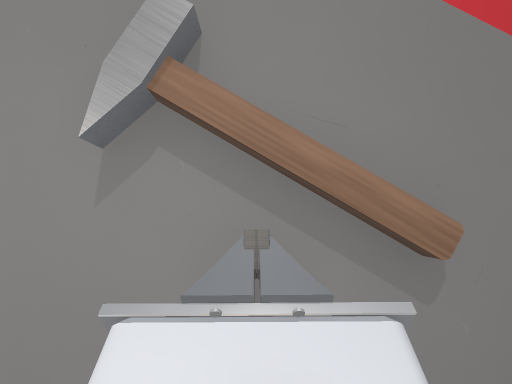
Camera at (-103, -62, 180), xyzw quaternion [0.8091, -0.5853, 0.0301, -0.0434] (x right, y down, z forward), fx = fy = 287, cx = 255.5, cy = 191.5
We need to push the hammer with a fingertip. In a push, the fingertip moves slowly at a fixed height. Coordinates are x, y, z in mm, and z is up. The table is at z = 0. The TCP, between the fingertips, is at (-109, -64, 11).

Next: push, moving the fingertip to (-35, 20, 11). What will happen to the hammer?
It slides, and turns counterclockwise by about 20° (seen from above).

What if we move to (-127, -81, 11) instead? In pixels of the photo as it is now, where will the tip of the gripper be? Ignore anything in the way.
(275, 272)

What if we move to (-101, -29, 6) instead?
(205, 202)
